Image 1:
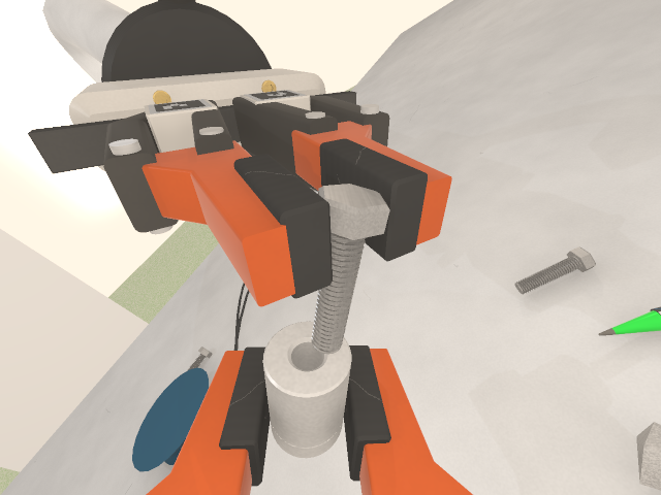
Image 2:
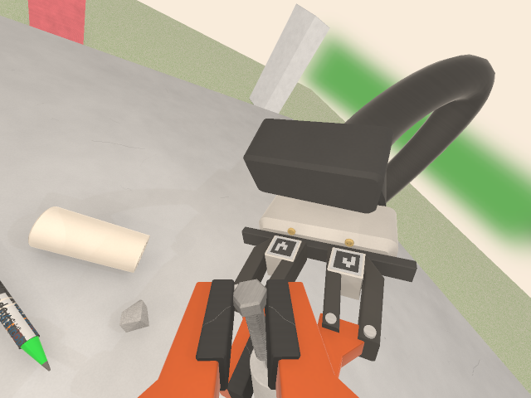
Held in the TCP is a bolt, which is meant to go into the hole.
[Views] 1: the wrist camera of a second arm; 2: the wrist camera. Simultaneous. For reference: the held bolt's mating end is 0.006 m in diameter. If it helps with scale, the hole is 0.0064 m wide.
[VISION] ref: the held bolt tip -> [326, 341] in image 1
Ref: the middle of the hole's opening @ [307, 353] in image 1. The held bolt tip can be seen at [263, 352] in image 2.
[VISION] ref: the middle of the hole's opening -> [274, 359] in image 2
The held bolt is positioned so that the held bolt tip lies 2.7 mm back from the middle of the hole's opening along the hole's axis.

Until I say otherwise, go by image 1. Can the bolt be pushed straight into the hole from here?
Not yet. Tilt the bolt's tail end 5° to the left and 3° toward the viewer, pivoting on its leading end. Shift the bolt 3 mm to the left and 1 mm toward the viewer. Then guide it straight in.

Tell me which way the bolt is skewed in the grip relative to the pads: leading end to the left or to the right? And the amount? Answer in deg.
11° left
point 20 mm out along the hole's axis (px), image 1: [308, 270]
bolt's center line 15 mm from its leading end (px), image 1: [338, 277]
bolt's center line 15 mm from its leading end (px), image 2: [256, 323]
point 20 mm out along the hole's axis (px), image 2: [271, 320]
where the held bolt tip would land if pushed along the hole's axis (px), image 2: [264, 357]
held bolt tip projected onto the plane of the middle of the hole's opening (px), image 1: [326, 351]
